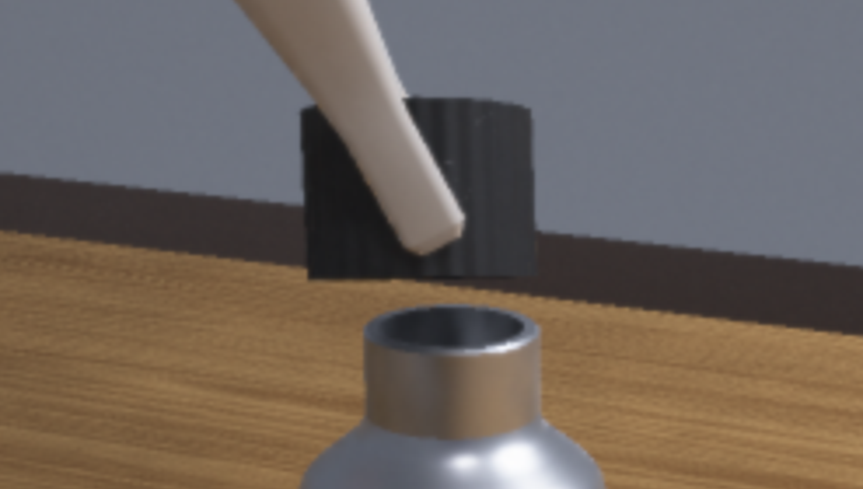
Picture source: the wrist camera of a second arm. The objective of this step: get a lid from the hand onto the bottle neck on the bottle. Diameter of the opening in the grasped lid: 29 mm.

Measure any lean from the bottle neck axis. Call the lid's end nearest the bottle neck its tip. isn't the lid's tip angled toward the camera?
yes
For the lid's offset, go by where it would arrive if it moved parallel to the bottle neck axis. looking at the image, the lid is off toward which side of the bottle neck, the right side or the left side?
the left side
